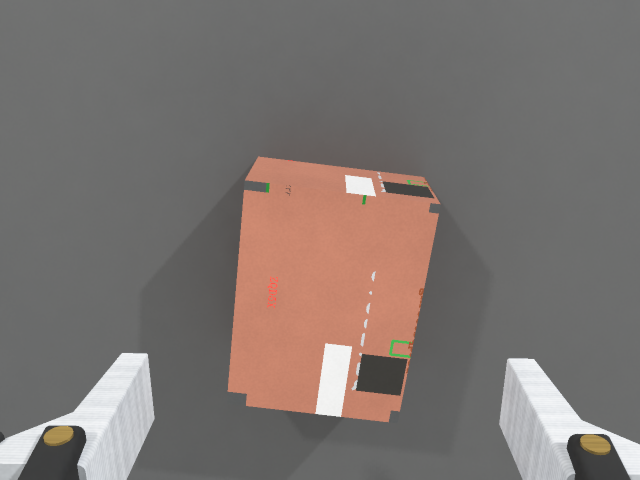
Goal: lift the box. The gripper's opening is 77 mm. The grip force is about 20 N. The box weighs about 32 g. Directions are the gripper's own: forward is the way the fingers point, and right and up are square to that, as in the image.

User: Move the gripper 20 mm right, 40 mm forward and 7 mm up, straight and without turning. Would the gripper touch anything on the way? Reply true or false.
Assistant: false

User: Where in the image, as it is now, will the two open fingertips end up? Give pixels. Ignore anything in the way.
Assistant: (261, 284) and (540, 288)

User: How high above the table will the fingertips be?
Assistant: 40 mm

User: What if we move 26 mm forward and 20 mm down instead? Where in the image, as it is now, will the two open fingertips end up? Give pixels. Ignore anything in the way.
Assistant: (185, 397) and (469, 401)

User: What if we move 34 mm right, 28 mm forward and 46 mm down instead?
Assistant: (311, 471) and (579, 475)

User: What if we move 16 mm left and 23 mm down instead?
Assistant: (91, 471) and (421, 477)
